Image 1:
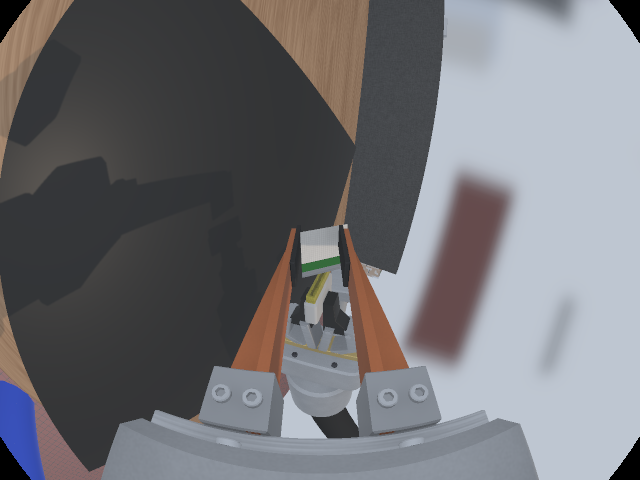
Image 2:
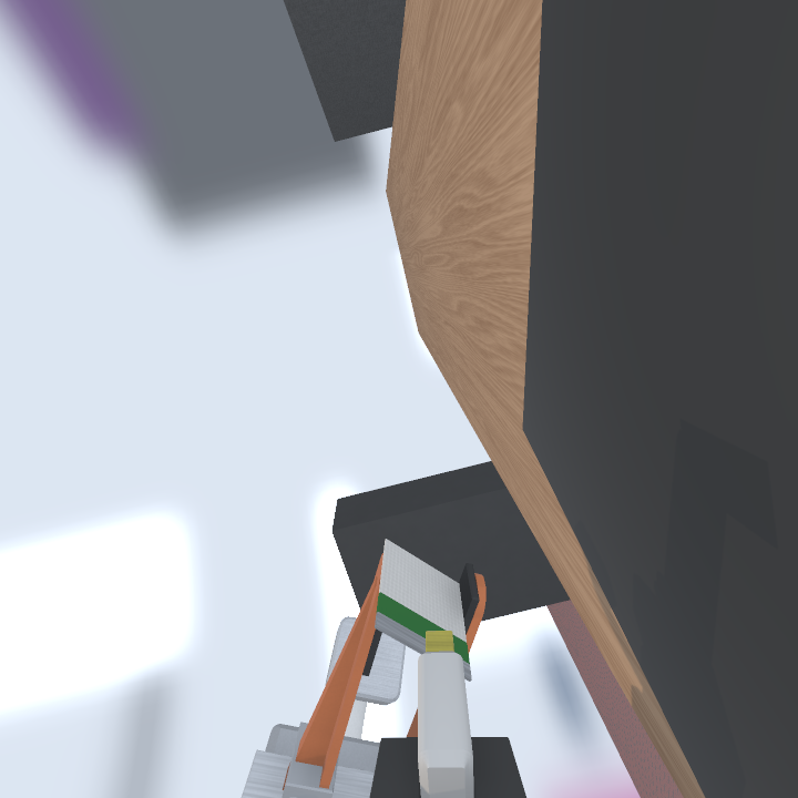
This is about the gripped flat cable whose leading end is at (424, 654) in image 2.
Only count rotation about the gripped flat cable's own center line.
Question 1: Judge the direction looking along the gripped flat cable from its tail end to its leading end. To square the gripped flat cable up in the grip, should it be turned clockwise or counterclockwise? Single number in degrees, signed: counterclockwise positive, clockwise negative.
-22.2
